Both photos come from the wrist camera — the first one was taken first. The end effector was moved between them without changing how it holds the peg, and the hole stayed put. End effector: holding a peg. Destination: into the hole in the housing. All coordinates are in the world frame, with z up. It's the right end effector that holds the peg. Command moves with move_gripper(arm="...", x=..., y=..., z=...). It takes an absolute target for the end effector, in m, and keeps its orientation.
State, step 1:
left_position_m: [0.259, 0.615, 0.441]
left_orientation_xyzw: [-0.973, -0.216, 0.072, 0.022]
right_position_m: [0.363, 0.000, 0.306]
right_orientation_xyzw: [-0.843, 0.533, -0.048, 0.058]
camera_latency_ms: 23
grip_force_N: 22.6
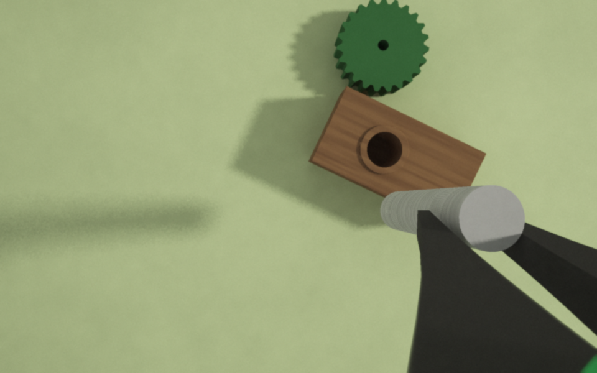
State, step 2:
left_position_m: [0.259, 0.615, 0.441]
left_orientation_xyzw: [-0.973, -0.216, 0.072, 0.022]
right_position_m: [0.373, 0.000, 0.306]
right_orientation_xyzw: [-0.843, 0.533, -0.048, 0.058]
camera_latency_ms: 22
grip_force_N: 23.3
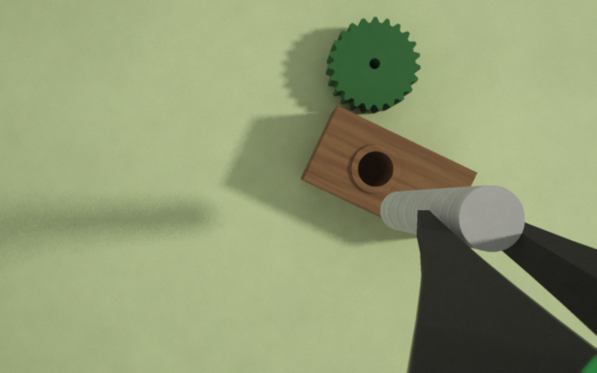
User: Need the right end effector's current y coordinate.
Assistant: 0.000 m
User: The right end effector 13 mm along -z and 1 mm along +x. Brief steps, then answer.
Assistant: Now at [0.373, 0.000, 0.306]
Move by [0.001, 0.000, -0.013]
x: 0.373 + 0.001 = 0.374
y: 0.000 + 0.000 = 0.000
z: 0.306 - 0.013 = 0.293
=> move_gripper(arm="right", x=0.374, y=0.000, z=0.293)
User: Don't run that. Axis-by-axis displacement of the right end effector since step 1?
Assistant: [0.010, 0.000, 0.000]
